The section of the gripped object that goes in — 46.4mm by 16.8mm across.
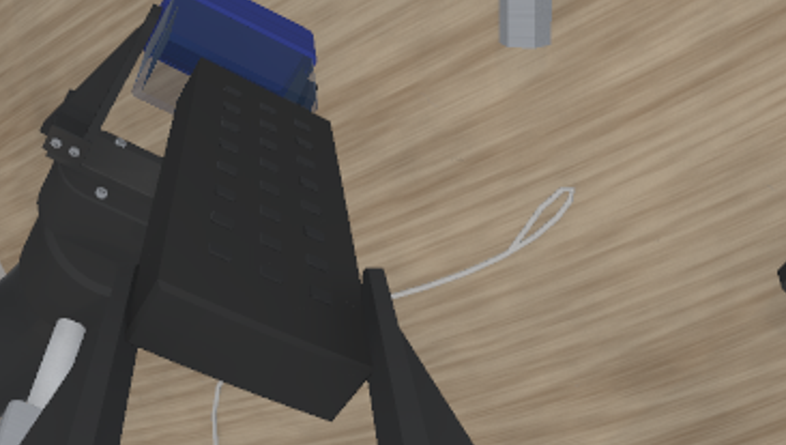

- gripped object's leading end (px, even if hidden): [254, 109]
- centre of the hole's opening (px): [224, 99]
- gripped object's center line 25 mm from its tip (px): [253, 144]
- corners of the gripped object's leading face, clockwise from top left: [202, 59], [325, 121], [303, 156], [181, 97]
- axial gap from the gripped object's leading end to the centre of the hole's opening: 3.5 mm
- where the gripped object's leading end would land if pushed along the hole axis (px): [254, 104]
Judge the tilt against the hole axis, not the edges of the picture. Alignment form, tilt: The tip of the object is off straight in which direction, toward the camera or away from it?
The tip is off straight by 4° away from the camera.
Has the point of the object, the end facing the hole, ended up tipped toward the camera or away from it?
Away from it
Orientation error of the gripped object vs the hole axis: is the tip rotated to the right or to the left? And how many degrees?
0°
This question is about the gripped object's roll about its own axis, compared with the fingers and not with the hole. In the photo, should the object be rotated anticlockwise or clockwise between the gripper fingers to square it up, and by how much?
It should be rotated 27° anticlockwise between the fingers.
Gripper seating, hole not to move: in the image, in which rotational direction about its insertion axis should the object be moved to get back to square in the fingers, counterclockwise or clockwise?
Counterclockwise
